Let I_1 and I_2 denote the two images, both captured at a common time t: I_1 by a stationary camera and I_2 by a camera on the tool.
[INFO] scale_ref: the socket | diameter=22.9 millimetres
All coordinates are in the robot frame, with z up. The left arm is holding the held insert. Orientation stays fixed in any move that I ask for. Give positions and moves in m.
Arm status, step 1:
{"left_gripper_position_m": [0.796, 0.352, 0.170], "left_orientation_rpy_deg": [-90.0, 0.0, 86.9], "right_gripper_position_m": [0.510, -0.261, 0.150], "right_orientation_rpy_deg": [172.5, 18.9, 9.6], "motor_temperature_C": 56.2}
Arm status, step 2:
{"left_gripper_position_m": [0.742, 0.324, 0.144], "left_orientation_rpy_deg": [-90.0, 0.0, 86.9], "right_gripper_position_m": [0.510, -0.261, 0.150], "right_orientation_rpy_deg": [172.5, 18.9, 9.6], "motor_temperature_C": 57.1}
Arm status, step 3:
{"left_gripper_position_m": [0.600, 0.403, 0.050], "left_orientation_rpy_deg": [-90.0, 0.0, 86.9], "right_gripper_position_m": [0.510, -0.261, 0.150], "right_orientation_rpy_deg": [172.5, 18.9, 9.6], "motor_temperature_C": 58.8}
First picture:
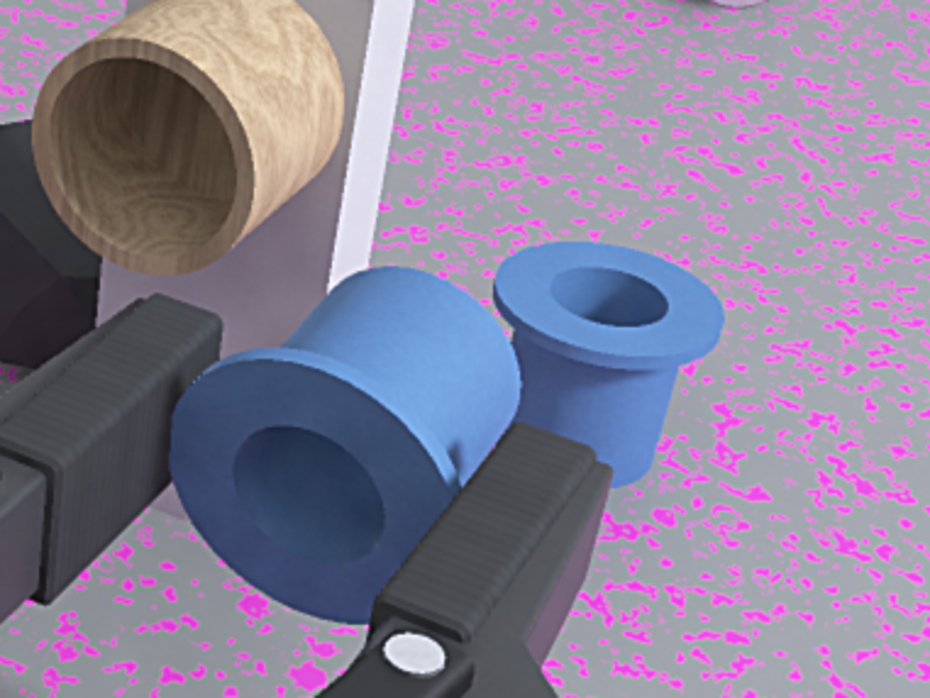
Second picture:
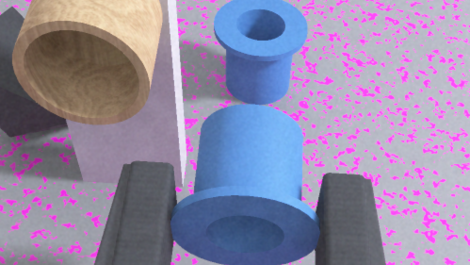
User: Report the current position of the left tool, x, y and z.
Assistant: [0.600, 0.403, 0.050]
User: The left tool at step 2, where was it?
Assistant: [0.742, 0.324, 0.144]
